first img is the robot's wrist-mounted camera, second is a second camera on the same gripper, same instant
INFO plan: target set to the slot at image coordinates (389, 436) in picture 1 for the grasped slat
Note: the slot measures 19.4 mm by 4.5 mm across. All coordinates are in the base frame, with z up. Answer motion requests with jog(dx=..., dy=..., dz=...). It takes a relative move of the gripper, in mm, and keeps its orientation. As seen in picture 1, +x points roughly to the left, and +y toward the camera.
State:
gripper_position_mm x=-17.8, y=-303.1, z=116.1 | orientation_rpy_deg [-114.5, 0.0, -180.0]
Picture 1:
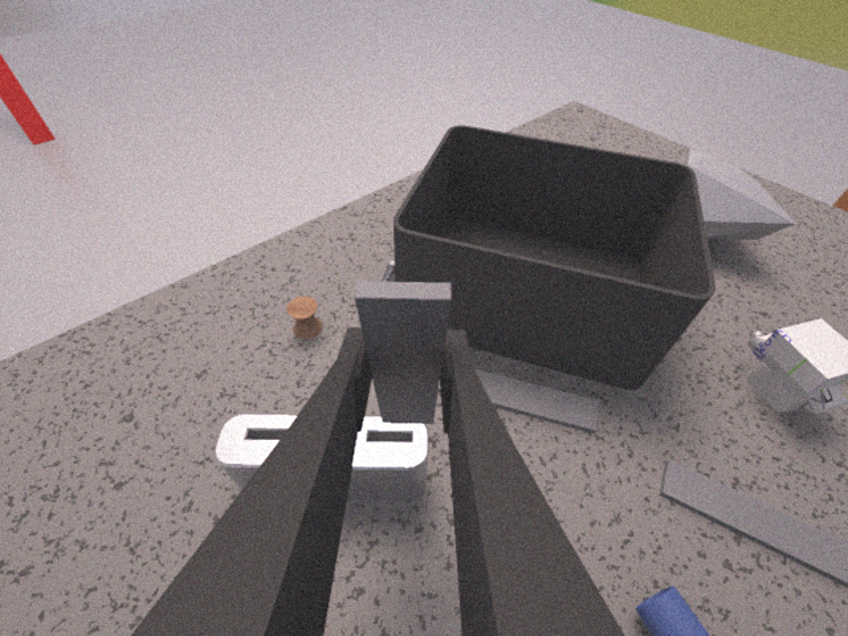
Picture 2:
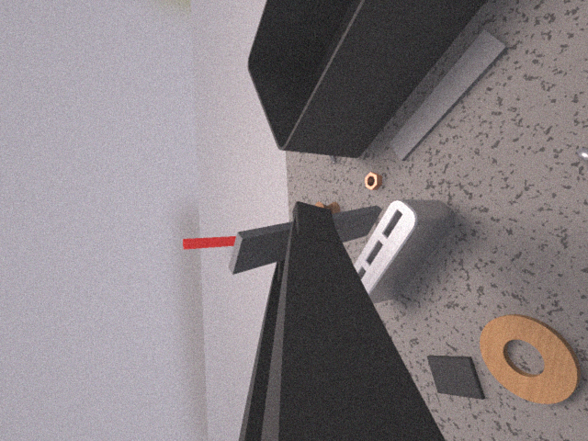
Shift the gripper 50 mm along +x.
jog(dx=50.0, dy=0.0, dz=0.0)
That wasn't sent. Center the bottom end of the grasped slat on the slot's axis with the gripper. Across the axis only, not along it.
jog(dx=7.9, dy=-5.2, dz=0.0)
